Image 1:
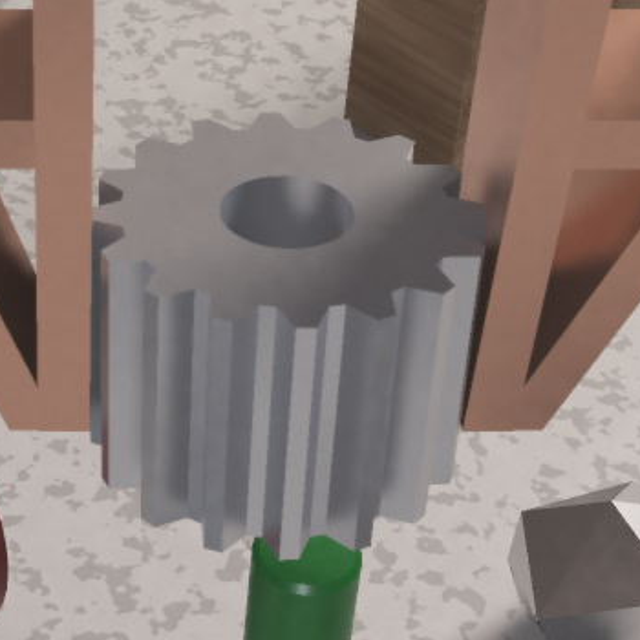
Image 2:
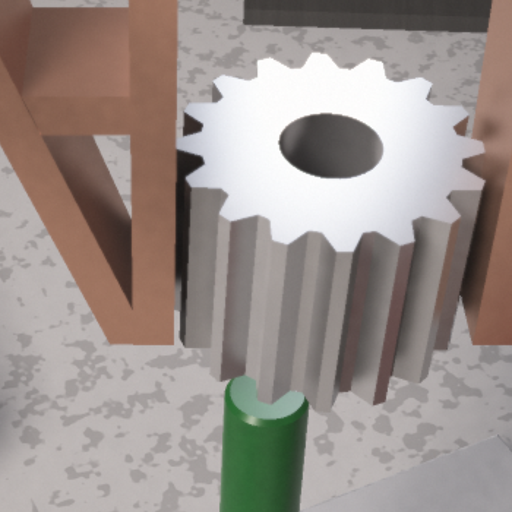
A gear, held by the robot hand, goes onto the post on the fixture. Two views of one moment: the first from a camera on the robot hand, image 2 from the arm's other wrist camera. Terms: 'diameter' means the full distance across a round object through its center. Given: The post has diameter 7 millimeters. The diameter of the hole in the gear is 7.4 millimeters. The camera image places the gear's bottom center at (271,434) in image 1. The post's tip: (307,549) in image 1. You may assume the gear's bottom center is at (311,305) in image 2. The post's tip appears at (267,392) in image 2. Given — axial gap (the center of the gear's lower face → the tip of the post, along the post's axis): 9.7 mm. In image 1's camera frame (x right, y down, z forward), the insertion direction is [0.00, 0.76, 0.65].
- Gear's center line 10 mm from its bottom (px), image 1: (280,298)
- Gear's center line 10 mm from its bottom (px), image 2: (323,208)
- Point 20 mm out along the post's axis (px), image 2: (280,196)
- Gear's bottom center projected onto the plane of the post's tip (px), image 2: (303,394)
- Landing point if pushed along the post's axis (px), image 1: (260,546)
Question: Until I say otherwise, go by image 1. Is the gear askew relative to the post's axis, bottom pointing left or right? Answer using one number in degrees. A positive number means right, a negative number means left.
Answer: +1
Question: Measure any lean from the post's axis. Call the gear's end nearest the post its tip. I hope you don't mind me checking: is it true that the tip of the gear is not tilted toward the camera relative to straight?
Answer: No
